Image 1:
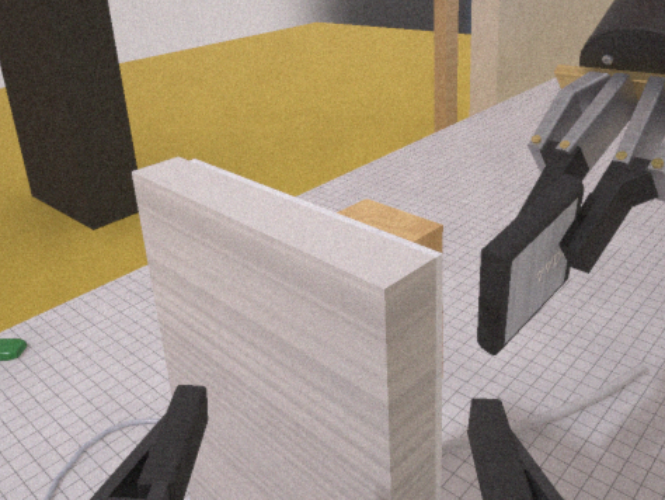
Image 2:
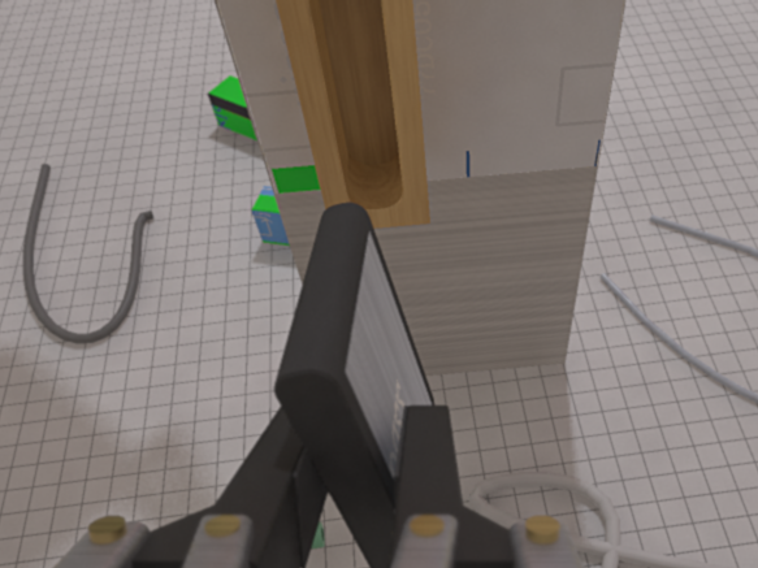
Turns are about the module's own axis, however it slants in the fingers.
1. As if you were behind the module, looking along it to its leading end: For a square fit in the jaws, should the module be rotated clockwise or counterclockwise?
clockwise
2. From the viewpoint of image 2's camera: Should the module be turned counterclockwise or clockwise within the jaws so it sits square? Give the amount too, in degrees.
clockwise, 14°
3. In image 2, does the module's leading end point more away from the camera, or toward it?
away
